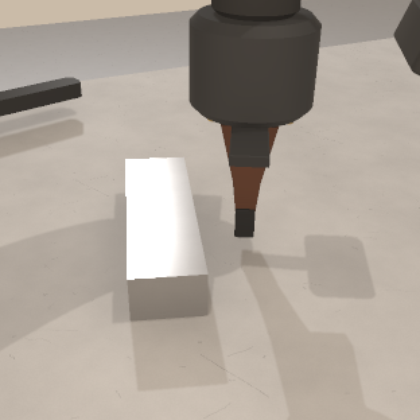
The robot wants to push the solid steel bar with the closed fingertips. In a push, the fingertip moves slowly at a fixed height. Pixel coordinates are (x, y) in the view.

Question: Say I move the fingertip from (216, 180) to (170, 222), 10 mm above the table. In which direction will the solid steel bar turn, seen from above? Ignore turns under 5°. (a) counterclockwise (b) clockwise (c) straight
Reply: a
